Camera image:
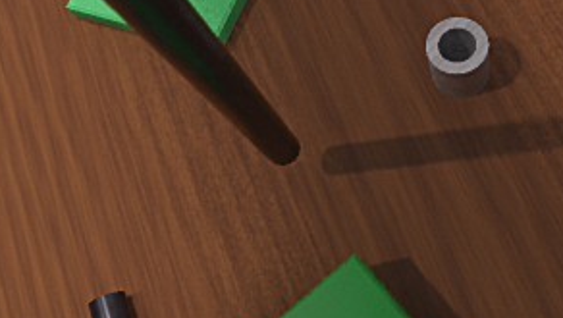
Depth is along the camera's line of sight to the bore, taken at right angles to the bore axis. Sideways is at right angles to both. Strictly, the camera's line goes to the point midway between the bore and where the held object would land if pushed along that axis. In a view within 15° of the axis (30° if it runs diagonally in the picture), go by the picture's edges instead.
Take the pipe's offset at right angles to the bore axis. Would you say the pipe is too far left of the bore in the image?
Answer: Yes
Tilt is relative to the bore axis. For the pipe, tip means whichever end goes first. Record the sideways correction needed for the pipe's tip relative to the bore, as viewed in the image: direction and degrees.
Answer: Right, 2°
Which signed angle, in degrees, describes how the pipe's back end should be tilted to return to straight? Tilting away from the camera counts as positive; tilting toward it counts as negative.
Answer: +5°
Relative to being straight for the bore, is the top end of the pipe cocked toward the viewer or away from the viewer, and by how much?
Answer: Toward the viewer, 5°
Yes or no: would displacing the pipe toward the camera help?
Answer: No
